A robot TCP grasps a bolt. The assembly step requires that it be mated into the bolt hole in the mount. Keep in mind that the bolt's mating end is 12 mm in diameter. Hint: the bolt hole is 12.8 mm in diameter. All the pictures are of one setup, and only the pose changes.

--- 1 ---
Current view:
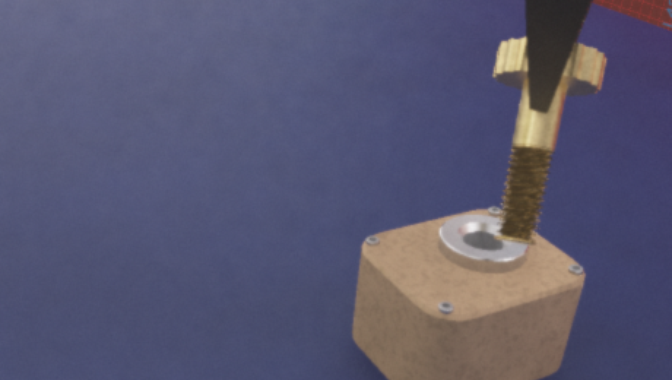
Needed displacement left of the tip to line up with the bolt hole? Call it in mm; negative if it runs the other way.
9
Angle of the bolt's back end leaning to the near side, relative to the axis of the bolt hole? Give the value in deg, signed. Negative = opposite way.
-32
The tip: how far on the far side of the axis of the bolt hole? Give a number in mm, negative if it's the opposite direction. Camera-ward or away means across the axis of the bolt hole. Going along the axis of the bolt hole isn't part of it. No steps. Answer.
-25
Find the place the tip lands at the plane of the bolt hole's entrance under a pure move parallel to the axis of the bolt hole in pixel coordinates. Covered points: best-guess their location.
[504, 285]

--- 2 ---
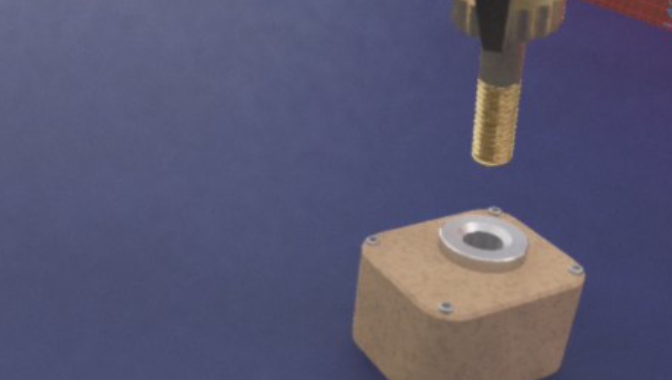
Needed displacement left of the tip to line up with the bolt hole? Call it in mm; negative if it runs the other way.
-3
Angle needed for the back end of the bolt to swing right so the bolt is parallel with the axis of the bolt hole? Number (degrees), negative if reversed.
4
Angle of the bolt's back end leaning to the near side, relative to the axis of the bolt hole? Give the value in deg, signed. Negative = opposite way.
11
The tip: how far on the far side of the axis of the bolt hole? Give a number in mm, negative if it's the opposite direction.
1
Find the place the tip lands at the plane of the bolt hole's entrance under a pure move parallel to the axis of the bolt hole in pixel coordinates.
[476, 232]

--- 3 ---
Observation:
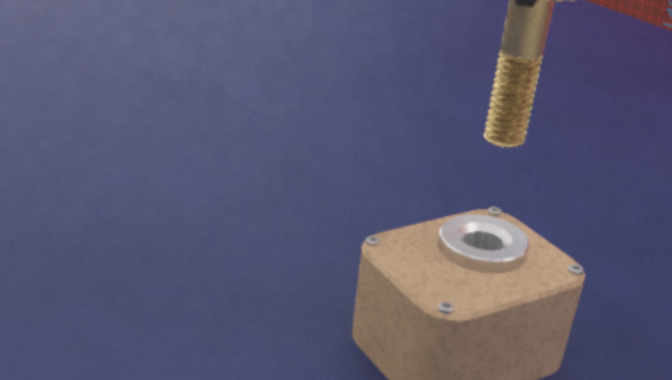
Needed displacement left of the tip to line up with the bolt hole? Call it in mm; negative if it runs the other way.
0
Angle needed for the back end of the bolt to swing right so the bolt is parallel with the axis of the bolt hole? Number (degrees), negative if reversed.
0
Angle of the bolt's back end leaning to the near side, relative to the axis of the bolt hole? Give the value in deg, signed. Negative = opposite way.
0
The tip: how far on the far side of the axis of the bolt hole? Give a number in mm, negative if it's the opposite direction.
0
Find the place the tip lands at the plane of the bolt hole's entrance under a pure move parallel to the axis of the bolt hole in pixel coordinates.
[484, 236]

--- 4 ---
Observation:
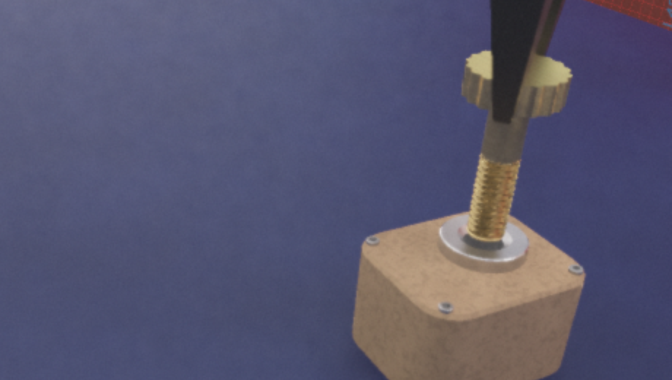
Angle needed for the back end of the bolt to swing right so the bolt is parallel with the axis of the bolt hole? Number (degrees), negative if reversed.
0
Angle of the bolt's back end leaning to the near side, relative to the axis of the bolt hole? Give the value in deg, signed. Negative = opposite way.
0
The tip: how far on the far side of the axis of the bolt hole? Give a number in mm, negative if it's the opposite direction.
-2
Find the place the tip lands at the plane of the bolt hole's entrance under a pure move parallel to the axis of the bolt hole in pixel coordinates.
[483, 239]

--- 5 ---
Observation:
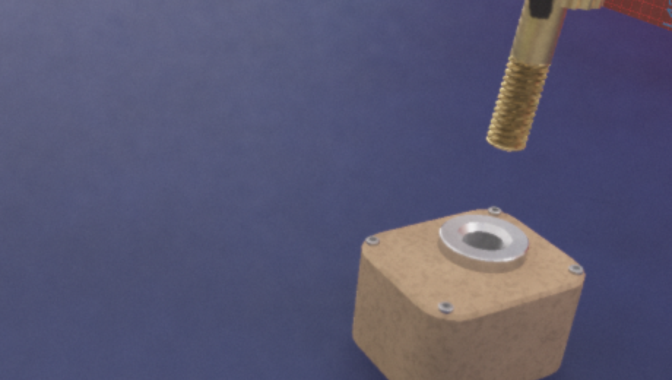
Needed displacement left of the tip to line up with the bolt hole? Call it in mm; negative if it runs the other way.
1
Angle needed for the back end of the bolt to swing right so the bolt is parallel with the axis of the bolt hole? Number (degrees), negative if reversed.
-5
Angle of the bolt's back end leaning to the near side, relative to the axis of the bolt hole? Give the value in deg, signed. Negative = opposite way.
-3
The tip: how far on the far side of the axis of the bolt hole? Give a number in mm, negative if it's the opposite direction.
5
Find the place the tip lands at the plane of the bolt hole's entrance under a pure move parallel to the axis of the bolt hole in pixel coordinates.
[488, 228]

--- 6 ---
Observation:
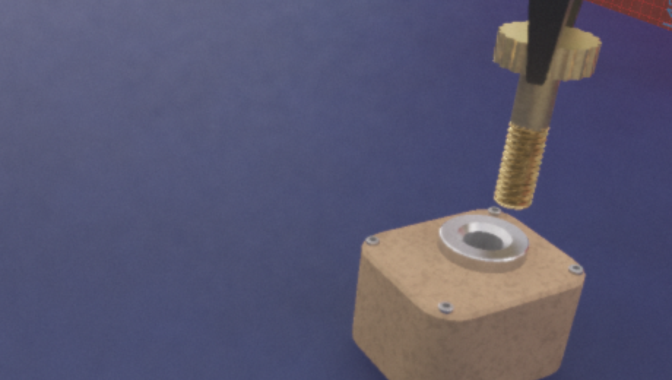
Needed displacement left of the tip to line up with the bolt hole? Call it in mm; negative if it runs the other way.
6
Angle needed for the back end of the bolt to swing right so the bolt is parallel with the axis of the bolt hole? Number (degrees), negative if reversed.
0
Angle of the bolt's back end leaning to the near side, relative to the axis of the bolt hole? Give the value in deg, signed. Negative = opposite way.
-3
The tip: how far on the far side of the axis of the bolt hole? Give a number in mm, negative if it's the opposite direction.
11
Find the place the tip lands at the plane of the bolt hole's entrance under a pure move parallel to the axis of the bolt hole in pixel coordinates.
[507, 223]

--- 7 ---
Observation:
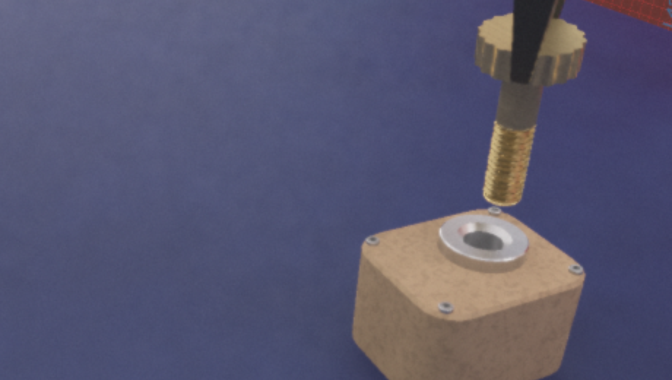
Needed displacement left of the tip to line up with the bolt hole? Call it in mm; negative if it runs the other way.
3
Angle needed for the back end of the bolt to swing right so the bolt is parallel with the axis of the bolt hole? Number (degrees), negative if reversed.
1
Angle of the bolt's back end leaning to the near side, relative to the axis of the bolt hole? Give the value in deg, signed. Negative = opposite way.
6
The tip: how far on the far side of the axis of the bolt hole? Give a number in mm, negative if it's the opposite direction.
6
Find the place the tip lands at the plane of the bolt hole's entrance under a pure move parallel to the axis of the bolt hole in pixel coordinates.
[495, 229]

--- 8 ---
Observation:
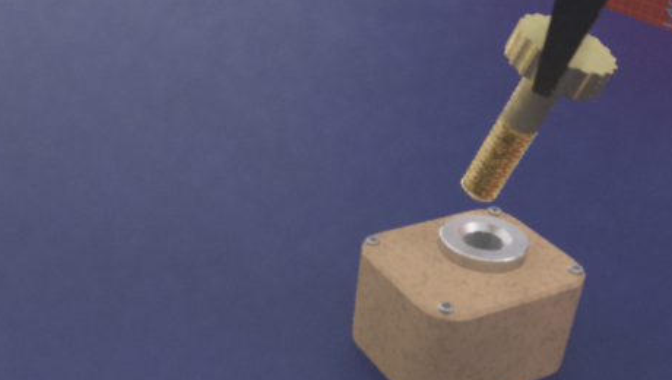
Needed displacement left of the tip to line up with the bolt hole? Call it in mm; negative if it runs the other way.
-5
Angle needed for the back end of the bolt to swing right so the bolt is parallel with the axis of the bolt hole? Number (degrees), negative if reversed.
-18
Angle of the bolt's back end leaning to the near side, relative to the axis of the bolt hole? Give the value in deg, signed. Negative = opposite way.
5
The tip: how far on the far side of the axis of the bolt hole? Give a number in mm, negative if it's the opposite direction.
4
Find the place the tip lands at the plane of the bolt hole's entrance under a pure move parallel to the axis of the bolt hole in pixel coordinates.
[470, 227]
